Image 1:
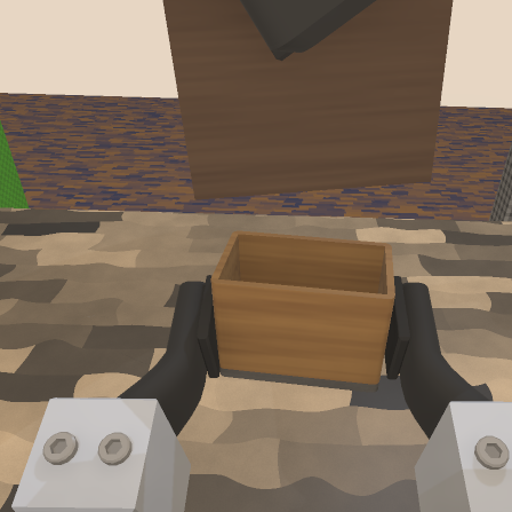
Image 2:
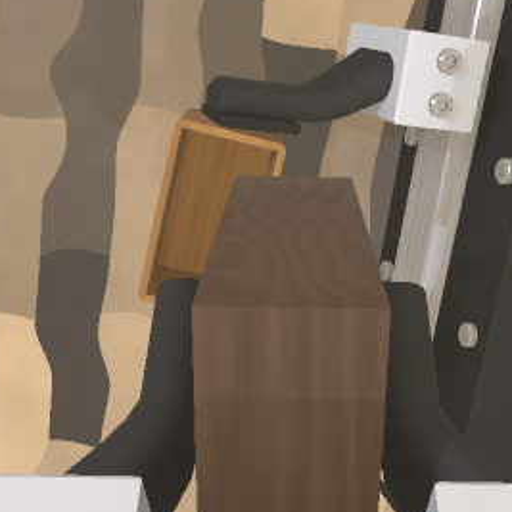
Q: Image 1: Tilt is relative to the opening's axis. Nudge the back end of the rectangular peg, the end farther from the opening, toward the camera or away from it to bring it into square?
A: Toward the camera
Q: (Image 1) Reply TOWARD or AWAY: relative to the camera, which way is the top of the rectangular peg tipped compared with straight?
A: AWAY
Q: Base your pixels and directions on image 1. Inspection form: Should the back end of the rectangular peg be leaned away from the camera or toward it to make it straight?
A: The back end should be leaned 3° toward the camera.
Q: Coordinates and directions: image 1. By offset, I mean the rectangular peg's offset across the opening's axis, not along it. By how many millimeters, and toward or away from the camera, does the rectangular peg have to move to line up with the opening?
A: 14.0 mm away from the camera.
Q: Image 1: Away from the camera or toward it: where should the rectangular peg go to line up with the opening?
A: Away from it
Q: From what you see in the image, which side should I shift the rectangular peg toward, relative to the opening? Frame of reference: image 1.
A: The right
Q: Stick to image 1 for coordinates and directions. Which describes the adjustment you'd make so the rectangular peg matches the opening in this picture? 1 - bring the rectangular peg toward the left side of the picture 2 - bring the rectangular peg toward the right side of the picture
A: 2
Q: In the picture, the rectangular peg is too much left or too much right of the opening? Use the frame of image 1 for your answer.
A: Too much left
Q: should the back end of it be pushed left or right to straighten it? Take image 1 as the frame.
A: right
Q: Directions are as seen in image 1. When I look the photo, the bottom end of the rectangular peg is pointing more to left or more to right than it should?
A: right
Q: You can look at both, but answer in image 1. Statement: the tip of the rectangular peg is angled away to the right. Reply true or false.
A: true
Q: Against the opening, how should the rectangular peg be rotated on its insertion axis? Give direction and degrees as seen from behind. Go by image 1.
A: Clockwise 13°
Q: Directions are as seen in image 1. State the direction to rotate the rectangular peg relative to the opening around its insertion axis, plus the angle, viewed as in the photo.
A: clockwise, 13°
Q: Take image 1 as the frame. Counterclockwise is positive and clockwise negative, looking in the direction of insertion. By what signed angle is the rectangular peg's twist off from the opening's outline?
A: +13°
